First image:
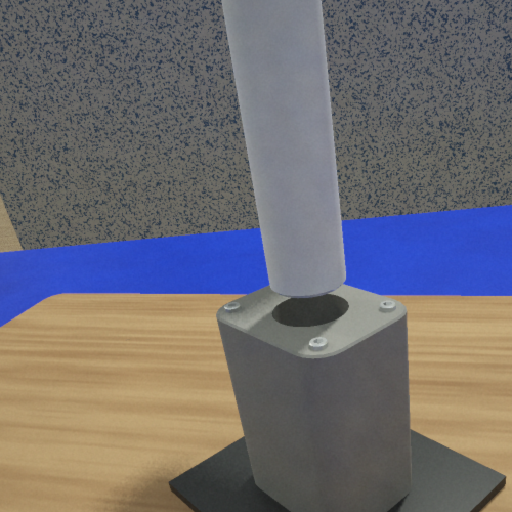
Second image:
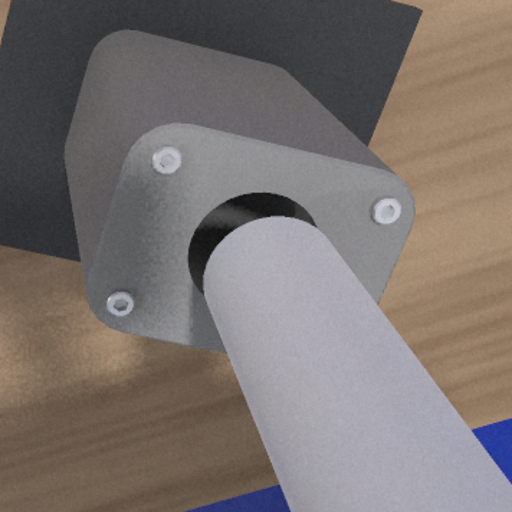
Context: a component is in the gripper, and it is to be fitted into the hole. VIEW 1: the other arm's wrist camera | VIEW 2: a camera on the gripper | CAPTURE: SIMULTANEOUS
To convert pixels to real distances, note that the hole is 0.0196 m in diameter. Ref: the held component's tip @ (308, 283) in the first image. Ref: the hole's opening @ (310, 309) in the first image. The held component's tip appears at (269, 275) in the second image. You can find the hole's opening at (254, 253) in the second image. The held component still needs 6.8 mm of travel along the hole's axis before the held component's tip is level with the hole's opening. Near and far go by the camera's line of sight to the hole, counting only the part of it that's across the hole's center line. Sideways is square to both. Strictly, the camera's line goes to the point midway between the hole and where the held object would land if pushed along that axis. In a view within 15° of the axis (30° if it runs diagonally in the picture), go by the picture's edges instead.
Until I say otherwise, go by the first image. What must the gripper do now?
It's lined up and straight, so guide it straight in.
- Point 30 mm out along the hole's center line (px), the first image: (294, 187)
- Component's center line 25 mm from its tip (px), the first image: (294, 179)
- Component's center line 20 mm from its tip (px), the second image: (313, 354)
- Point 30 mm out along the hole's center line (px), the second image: (319, 371)
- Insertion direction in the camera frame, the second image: [-0.05, -0.36, 0.93]
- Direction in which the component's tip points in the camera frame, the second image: [-0.04, -0.36, 0.93]
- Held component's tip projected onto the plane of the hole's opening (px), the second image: (256, 253)
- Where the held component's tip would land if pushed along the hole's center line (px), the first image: (311, 309)
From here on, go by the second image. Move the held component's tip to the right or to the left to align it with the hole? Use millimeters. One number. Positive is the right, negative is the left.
-0.4
